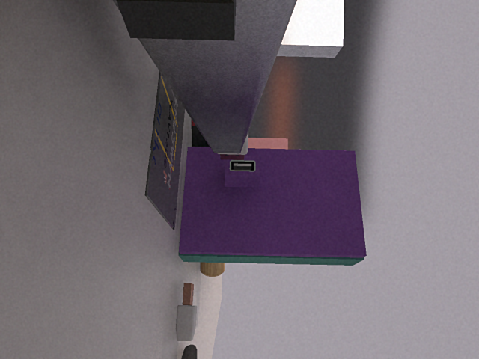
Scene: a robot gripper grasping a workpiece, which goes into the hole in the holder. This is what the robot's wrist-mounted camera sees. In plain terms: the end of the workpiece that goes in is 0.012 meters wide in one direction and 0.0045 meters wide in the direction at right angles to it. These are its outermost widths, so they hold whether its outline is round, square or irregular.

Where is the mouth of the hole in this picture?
(242, 165)

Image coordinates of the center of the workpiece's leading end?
(232, 156)

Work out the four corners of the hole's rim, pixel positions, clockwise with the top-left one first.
(231, 161), (254, 161), (254, 170), (230, 169)

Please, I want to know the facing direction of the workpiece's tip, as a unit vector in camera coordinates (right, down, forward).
[-0.02, 0.35, 0.94]

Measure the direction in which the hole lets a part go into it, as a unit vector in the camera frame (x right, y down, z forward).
[-0.02, 0.38, 0.93]

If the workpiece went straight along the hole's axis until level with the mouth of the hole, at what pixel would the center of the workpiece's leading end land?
(232, 165)
